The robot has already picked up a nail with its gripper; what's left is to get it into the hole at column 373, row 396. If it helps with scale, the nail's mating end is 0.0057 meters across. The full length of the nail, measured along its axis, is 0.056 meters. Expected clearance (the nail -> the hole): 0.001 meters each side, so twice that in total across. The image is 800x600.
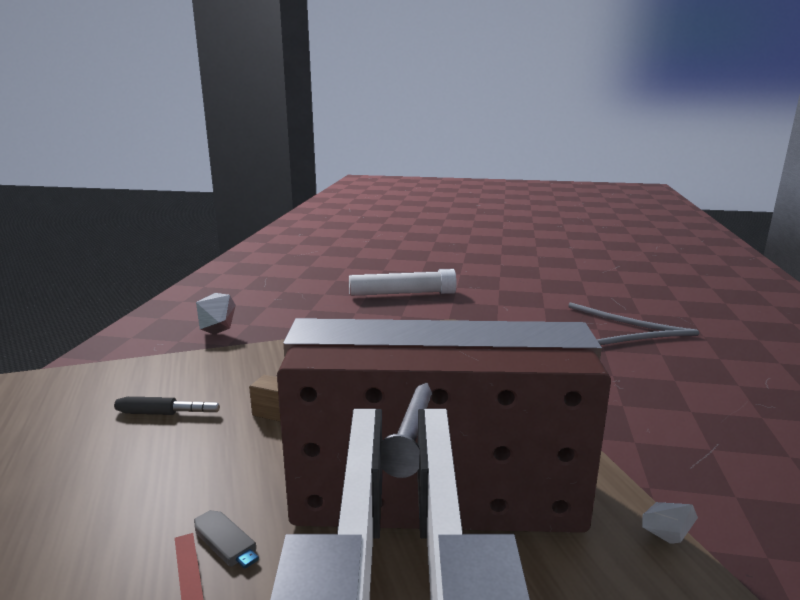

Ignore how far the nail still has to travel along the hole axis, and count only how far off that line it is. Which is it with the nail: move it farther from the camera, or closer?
Move it farther from the camera, 30.8 mm.

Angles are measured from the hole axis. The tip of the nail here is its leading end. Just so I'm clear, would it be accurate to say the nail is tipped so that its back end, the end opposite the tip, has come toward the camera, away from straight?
Yes

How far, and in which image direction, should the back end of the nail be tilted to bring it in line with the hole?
9° to the right

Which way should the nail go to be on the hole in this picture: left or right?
left
